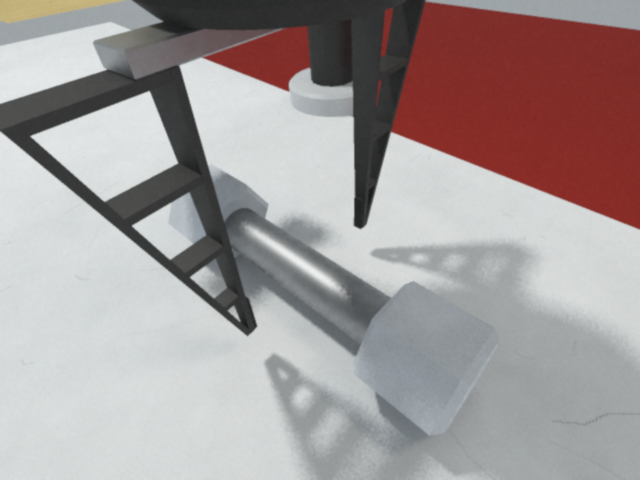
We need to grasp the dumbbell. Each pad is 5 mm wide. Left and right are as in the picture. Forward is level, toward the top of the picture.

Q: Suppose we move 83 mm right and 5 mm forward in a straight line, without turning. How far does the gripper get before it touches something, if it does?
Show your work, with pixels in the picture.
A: Path of the gripper's tip: (311, 270) to (474, 257)
Height above the table: 19 mm to 19 mm
After 33 mm, a finger hits the dumbbell at (330, 317).
Answer: About 33 mm
